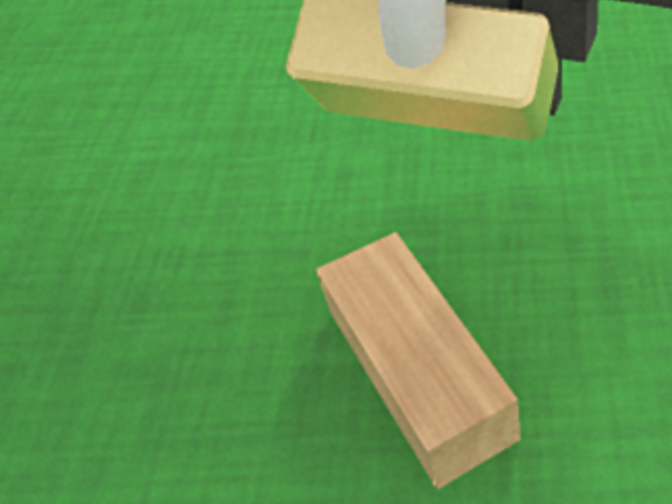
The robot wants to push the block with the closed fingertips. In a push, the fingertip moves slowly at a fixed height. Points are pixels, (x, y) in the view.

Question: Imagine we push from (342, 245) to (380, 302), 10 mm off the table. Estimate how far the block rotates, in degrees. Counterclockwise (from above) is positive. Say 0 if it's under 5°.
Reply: 0

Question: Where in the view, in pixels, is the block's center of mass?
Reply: (415, 352)

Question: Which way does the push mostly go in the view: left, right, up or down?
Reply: down
